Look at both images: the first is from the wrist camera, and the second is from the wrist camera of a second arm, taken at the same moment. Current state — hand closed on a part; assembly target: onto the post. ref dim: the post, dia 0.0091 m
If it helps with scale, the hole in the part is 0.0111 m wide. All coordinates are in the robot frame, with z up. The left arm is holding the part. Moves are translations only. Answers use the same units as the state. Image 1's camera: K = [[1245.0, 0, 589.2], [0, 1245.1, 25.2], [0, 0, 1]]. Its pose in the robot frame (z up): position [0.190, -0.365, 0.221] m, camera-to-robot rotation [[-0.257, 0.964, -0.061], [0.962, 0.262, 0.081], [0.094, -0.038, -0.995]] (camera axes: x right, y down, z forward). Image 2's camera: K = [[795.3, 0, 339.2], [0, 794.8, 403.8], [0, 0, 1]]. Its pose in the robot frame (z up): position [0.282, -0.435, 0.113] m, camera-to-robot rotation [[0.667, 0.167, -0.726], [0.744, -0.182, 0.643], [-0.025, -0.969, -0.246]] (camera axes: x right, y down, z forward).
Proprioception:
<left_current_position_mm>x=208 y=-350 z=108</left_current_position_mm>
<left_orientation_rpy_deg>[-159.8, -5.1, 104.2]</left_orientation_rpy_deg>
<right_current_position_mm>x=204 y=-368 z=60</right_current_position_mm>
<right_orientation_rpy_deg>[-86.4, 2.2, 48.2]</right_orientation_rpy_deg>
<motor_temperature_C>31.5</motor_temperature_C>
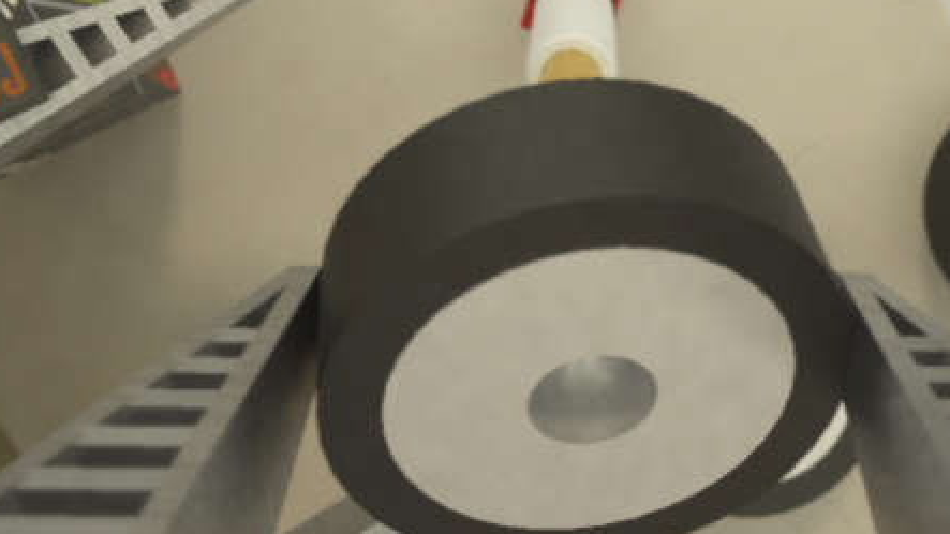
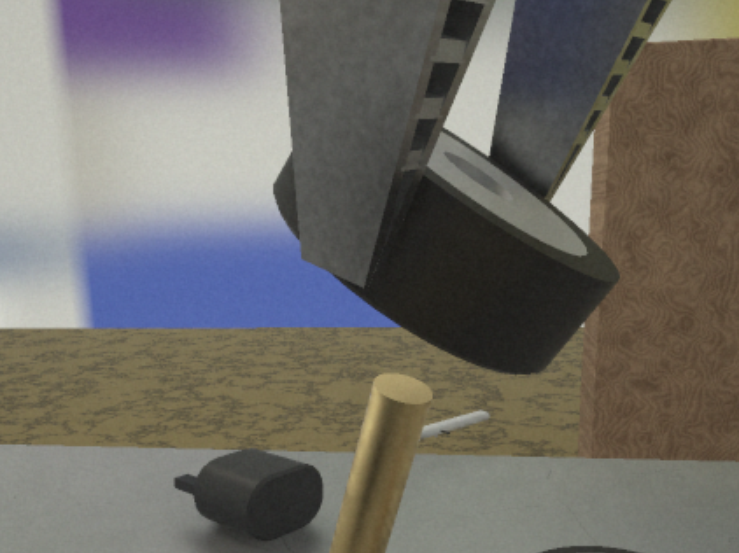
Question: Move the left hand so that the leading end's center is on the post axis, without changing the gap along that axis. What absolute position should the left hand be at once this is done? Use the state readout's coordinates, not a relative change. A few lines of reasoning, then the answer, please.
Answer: Now at x=208 y=-350 z=108
Move by x=3 y=0 z=-1
x: 208 + 3 = 211
y: -350 + 0 = -350
z: 108 - 1 = 107
Answer: x=211 y=-350 z=107
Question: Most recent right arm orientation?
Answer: [-86.4, 2.2, 48.2]
